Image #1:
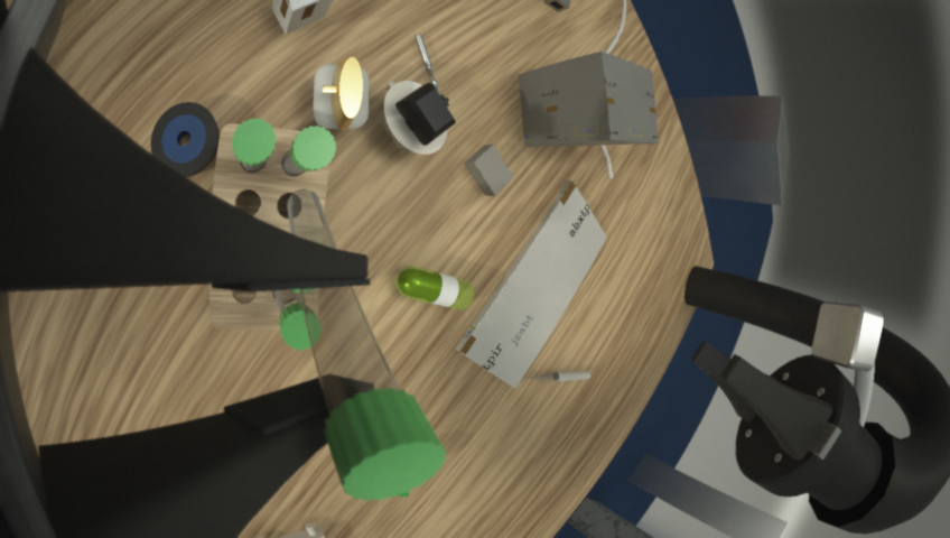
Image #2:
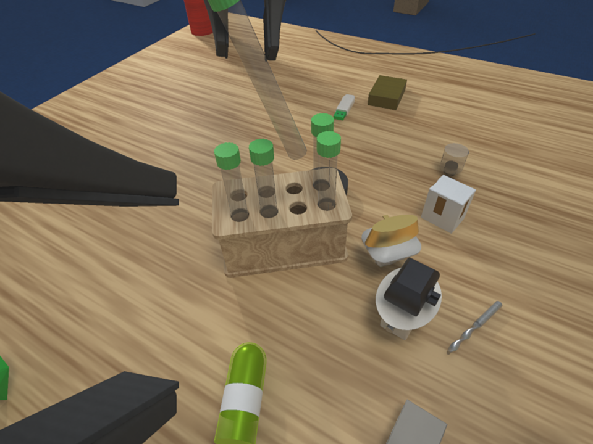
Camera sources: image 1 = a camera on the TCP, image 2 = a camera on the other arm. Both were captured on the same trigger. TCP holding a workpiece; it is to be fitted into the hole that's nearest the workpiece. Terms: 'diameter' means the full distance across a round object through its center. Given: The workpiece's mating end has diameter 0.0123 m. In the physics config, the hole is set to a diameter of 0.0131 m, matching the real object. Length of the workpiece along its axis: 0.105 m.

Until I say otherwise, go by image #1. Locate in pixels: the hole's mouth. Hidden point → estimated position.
(290, 205)

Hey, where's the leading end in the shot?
(303, 204)

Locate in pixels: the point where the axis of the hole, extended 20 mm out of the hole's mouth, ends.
(294, 206)

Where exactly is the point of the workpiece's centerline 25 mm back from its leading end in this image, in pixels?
(309, 231)

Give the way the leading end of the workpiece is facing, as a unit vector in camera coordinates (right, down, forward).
[-0.49, -0.49, 0.72]

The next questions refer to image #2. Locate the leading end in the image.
(298, 153)

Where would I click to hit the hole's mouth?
(298, 207)

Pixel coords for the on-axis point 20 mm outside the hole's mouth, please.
(297, 187)

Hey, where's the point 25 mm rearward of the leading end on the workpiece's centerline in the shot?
(283, 123)

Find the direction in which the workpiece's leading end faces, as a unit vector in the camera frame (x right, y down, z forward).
[0.35, 0.62, 0.70]

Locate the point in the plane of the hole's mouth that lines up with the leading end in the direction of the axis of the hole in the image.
(300, 207)

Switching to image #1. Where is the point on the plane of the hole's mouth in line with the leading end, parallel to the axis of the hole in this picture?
(290, 202)

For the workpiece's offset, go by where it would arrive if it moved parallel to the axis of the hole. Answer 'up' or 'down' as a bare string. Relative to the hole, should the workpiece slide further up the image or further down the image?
down

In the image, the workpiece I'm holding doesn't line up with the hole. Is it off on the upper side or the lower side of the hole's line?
upper

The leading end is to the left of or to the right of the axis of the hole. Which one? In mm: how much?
0 mm

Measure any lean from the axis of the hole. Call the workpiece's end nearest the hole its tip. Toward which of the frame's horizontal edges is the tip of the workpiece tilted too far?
Toward the top edge

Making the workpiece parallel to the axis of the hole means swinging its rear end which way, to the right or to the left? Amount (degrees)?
4° right

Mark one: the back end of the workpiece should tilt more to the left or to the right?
right
